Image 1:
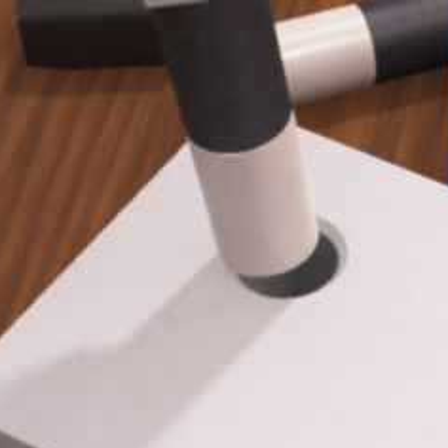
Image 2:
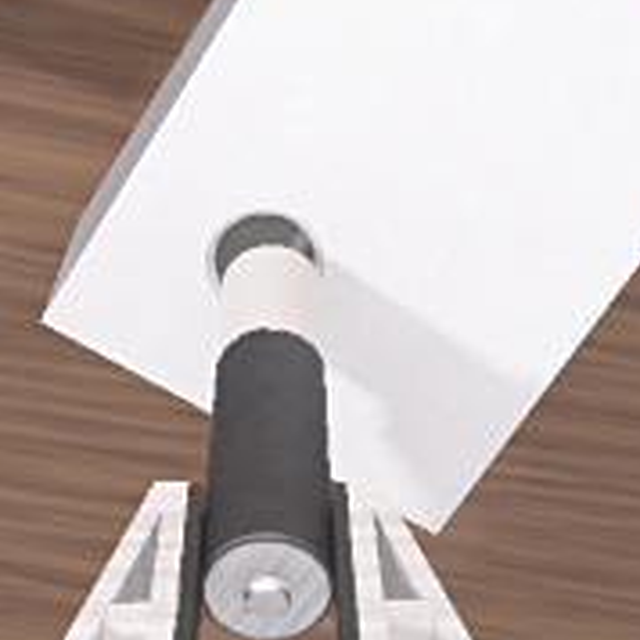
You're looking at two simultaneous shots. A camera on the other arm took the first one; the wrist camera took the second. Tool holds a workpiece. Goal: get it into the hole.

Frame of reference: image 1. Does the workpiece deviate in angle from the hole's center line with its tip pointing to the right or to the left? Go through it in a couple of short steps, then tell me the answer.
Tip at (268, 242)
20 mm back along its center line: (229, 80)
If it were straight, that would be at (255, 80)
The difference has a component of 26.0 px to the left
At about 10.76 px/mm, that's 26.0 / 10.76 = 2.4 mm
Its rear end leans asin(2.4 / 20) = 7° that way, so its tip points to the right
Answer: right

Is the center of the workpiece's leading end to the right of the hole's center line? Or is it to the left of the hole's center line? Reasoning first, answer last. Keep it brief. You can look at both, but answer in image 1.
Tip at (268, 242), hole at (286, 253)
Gap along the axis ≈ 2.3 mm
Pushed straight in, it lands at (269, 259)
Its miss has a component of 16.7 px to the left
Scale that way ≈ 9.68 px/mm
Offset = 16.7 / 9.68 = 1.7 mm
Answer: left

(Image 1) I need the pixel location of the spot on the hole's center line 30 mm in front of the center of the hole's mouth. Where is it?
(268, 2)

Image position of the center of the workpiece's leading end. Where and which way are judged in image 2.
(271, 287)

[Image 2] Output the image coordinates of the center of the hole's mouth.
(264, 264)

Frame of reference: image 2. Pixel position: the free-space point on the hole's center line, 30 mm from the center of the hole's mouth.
(262, 403)

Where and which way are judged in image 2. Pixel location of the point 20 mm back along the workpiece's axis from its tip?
(270, 400)

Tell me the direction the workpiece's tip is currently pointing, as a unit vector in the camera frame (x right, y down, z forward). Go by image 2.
[0.00, -0.41, 0.91]

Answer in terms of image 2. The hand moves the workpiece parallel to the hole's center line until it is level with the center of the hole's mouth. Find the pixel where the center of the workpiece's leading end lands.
(271, 278)

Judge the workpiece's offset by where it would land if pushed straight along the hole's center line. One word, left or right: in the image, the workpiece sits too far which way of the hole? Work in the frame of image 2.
right

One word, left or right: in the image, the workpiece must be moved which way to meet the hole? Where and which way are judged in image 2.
left
